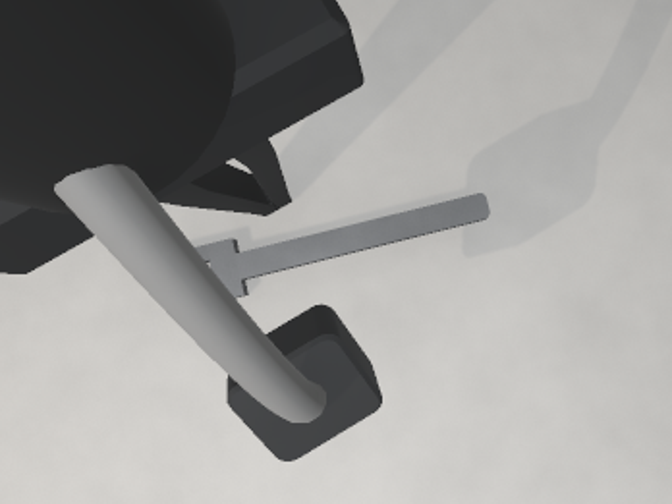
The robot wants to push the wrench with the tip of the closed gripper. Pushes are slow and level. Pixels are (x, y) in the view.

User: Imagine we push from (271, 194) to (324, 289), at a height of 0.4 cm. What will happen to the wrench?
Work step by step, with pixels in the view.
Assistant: In the view, it goes mostly down.
The center of mass is at (321, 246).
The push's line passes left of the center of mass.
Pushing down, left of the center of mass, turns it counterclockwise.
Answer: It slides, and turns counterclockwise by about 25° (seen from above).
